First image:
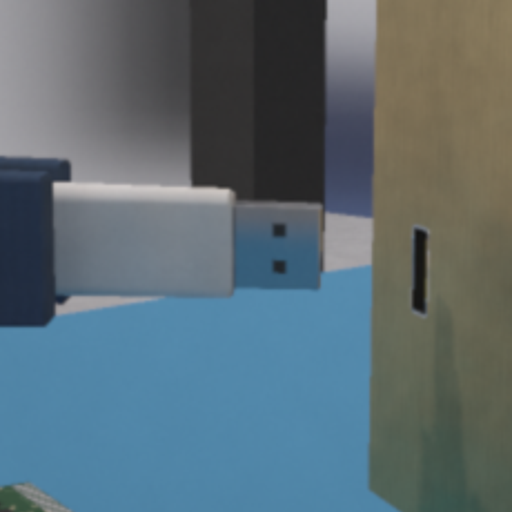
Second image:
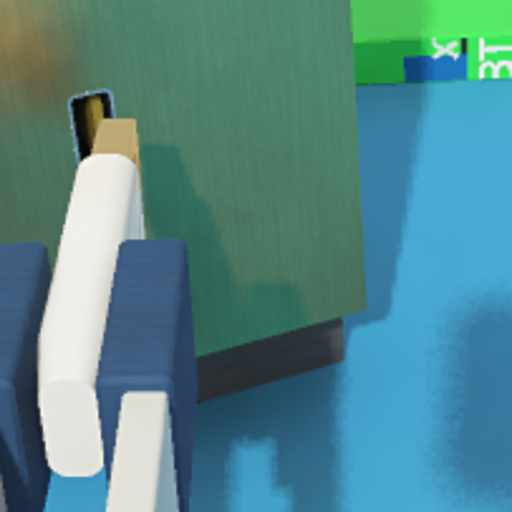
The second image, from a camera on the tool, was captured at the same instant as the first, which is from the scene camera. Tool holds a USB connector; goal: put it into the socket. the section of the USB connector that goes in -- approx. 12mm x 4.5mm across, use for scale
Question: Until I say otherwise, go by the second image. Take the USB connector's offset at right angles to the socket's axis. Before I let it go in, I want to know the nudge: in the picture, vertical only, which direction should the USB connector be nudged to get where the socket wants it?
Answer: Down

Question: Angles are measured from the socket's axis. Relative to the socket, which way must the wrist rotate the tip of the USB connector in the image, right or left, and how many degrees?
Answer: Left, 21 degrees

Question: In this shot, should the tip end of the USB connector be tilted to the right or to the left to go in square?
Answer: It should be tilted to the left.

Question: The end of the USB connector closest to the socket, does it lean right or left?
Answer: It leans right.
